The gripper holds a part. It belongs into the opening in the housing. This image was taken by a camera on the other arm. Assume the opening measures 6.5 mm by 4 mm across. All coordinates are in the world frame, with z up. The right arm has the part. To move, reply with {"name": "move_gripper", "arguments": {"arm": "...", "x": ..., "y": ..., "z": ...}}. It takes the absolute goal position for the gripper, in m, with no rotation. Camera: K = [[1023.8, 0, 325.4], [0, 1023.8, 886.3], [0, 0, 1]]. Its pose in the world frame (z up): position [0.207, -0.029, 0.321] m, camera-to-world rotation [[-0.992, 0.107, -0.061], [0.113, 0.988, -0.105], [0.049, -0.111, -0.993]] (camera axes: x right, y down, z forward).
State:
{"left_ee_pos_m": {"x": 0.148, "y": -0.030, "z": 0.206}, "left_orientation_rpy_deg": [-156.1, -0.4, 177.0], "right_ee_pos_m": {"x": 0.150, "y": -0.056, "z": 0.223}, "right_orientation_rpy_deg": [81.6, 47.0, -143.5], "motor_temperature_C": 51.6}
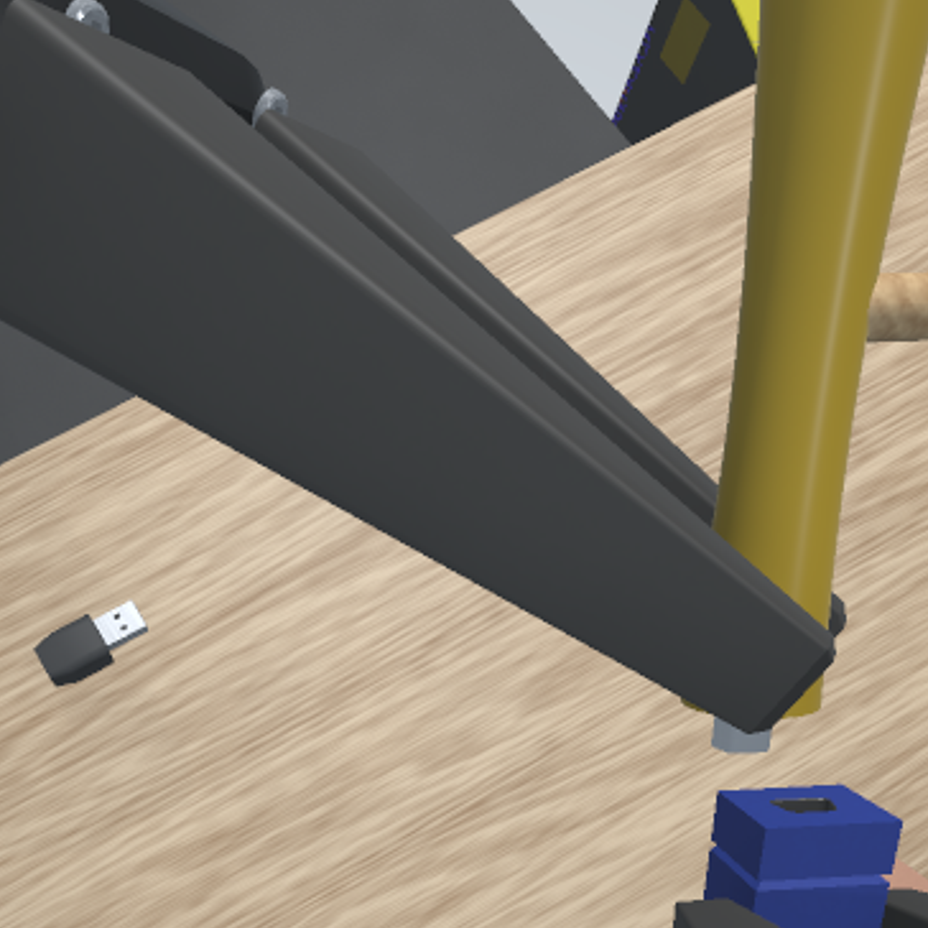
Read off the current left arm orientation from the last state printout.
[-156.1, -0.4, 177.0]
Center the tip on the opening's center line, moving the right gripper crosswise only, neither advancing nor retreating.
{"name": "move_gripper", "arguments": {"arm": "right", "x": 0.142, "y": -0.055, "z": 0.224}}
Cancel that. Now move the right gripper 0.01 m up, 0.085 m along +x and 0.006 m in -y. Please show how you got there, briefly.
Now at {"x": 0.150, "y": -0.056, "z": 0.223}
Move by {"x": 0.085, "y": -0.006, "z": 0.010}
x: 0.150 + 0.085 = 0.235
y: -0.056 - 0.006 = -0.062
z: 0.223 + 0.010 = 0.233
Answer: {"name": "move_gripper", "arguments": {"arm": "right", "x": 0.235, "y": -0.062, "z": 0.233}}
